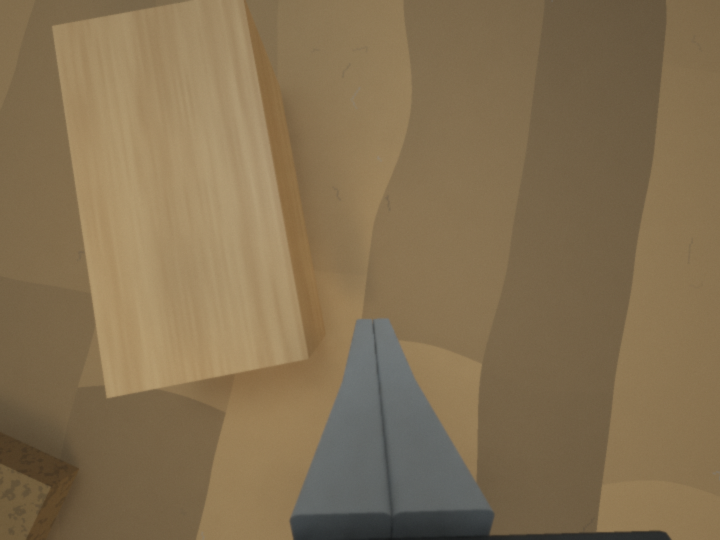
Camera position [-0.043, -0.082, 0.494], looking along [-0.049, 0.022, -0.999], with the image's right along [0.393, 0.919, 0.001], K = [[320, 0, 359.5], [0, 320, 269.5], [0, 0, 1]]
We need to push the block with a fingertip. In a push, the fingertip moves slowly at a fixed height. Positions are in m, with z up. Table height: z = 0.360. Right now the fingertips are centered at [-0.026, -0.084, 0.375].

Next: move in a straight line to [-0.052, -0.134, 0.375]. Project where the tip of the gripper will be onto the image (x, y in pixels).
[219, 320]

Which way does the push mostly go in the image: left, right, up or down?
left

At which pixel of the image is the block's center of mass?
[212, 207]

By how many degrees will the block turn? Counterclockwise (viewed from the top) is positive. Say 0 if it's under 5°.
-28
